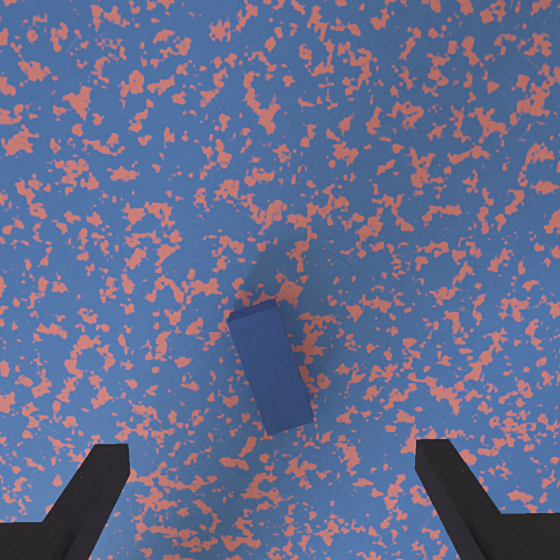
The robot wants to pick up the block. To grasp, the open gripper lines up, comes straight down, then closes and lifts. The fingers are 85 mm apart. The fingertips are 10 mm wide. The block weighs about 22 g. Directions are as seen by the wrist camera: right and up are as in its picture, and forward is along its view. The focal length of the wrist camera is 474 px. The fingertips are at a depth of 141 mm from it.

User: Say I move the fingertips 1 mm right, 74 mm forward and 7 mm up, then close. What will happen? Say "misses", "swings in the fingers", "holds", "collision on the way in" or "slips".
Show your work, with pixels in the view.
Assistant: Open fingertips: (184, 381) and (370, 378)
Their height above the table: 25 mm
Way in: clear.
Between the pads: nothing. They close 7 mm short of it.
Answer: misses

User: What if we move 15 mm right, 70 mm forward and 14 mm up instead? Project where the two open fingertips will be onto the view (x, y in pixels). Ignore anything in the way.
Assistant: (214, 367) and (405, 364)

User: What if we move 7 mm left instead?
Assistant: (105, 457) and (390, 453)

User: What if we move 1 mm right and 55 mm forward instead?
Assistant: (174, 407) and (379, 405)

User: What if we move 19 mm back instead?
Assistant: (106, 485) and (435, 480)
